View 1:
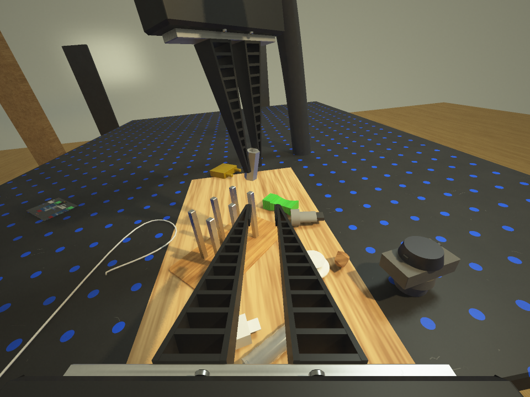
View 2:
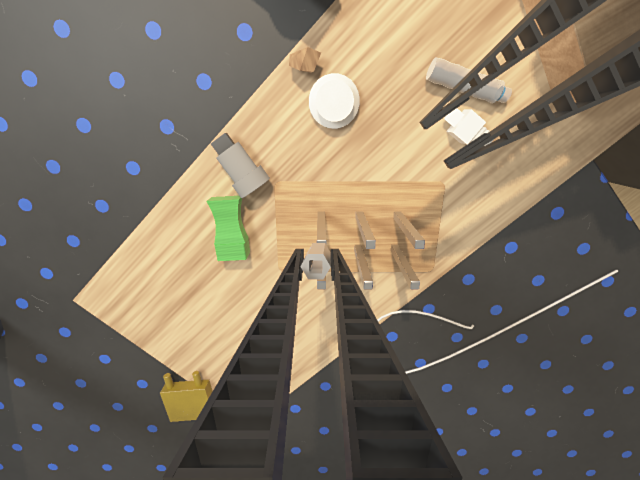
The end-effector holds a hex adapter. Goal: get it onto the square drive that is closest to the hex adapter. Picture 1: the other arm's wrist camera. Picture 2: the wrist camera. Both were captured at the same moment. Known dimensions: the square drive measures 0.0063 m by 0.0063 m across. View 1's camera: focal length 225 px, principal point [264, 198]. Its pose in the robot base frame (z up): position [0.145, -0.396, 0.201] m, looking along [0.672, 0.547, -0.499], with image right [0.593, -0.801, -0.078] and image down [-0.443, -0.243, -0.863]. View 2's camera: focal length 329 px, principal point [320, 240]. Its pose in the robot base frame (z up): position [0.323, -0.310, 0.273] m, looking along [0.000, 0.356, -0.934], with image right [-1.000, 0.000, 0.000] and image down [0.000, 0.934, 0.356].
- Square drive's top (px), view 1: [250, 192]
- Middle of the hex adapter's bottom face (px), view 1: [250, 178]
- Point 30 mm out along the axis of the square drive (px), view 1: [247, 169]
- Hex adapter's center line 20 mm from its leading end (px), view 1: [251, 162]
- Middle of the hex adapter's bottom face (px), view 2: [318, 253]
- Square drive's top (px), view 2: [321, 244]
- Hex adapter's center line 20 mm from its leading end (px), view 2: [317, 260]
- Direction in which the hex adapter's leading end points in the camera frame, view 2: [0.04, -0.15, 0.99]
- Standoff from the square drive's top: 18.8 mm
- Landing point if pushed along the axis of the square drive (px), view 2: [318, 242]
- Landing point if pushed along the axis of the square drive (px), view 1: [252, 191]
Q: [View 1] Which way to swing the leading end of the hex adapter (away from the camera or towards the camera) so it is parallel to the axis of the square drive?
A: Towards
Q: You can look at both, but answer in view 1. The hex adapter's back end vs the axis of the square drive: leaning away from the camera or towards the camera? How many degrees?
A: 6.6° towards
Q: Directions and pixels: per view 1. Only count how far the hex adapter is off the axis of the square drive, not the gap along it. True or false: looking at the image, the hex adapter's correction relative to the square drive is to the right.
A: False
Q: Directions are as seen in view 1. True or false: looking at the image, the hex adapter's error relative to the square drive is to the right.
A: True
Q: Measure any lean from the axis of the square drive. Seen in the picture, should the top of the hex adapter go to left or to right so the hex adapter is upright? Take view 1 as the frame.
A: left
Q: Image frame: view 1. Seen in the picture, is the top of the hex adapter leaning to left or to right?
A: right
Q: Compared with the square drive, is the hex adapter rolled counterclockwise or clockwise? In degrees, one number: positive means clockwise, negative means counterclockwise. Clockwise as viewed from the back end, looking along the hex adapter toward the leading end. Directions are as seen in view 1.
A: 0.0
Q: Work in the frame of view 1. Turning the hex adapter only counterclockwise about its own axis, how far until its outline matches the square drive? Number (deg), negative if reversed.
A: 0.0
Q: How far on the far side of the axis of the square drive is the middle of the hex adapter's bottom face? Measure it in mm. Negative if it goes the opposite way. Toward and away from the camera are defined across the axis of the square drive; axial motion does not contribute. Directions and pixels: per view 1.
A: 0.1
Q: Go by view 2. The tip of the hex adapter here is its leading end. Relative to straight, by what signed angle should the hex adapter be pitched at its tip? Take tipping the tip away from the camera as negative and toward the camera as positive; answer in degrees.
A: +12.3°
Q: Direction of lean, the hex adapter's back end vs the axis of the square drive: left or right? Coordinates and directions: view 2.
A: Left
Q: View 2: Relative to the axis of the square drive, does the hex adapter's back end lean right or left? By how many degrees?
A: 2.5° left
